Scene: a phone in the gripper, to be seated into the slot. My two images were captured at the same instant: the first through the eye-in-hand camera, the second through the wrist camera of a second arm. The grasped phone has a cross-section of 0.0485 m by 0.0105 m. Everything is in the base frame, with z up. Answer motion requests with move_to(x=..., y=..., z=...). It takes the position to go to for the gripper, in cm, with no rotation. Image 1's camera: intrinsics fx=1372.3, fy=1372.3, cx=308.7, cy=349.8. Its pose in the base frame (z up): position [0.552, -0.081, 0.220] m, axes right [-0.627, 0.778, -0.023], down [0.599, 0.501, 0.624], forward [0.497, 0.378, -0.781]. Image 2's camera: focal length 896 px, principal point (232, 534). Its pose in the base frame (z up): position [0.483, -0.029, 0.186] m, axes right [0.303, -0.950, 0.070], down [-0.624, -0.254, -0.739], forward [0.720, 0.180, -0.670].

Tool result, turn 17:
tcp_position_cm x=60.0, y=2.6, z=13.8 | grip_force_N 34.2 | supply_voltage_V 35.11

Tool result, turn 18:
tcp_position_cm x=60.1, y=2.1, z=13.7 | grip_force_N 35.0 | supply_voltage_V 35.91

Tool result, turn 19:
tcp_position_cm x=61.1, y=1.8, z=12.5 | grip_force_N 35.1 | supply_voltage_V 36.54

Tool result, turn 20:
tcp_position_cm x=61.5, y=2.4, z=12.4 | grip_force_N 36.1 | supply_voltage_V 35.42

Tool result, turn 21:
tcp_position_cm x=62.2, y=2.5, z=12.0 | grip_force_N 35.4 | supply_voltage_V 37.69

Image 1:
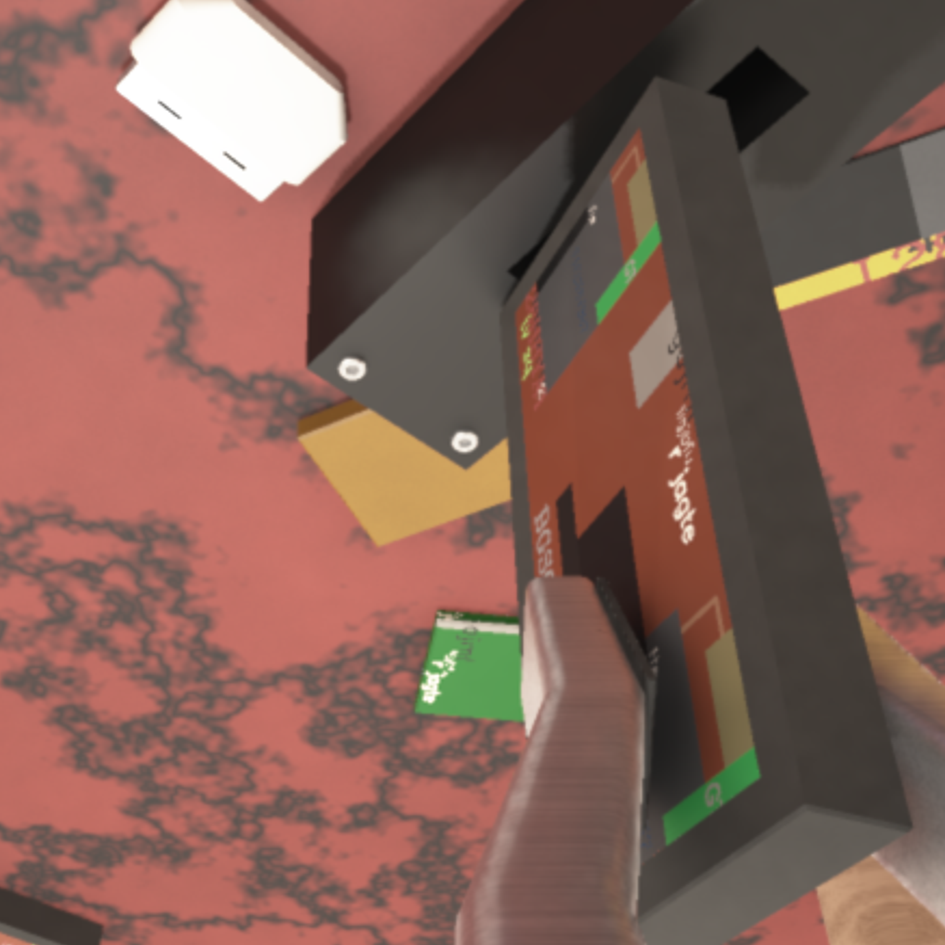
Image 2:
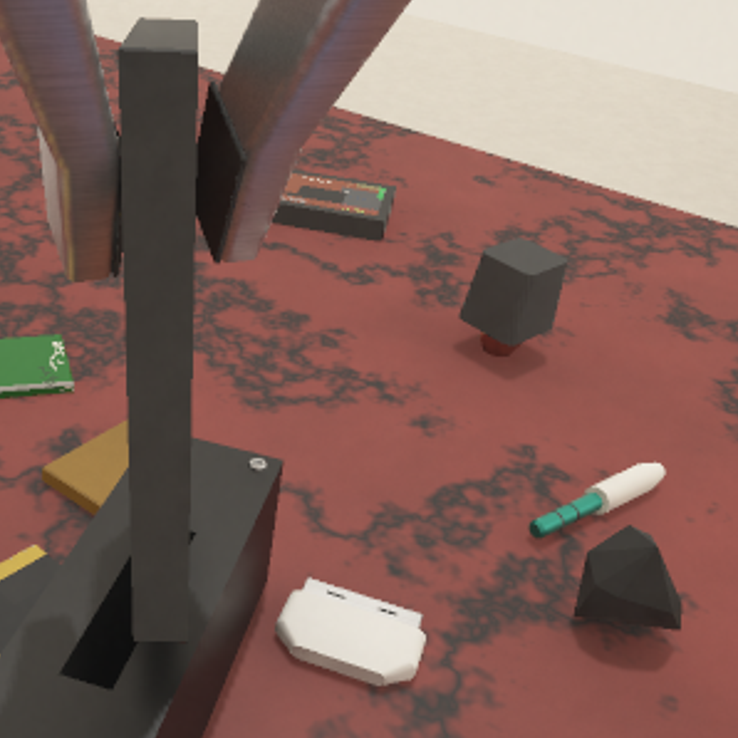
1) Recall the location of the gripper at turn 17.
x=60.0, y=2.6, z=13.8
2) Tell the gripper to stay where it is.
move_to(x=62.2, y=2.5, z=12.0)
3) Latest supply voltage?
37.69 V
